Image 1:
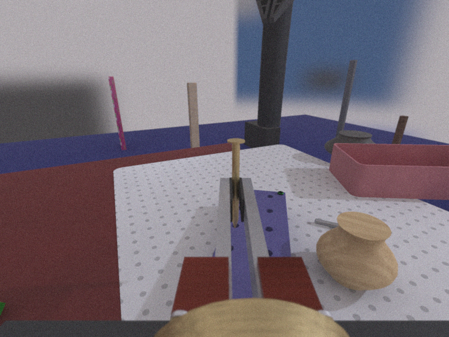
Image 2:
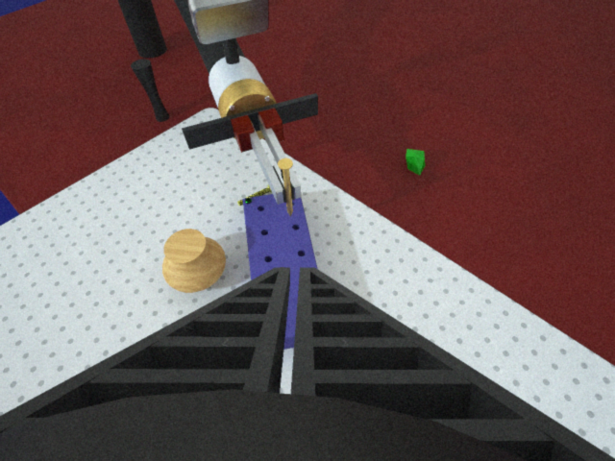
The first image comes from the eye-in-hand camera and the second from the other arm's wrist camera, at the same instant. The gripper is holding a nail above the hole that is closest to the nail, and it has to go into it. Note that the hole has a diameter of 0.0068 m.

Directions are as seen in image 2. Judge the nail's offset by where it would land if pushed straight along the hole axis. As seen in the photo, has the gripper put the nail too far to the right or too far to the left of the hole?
It has put it too far to the left.
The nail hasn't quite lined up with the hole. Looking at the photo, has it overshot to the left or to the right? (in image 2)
It has overshot to the left.
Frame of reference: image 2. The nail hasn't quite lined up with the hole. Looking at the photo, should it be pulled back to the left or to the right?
It should be pulled back to the right.
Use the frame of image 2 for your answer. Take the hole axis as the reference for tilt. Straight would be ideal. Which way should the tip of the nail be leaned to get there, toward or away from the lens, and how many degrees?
Toward the lens, 2°
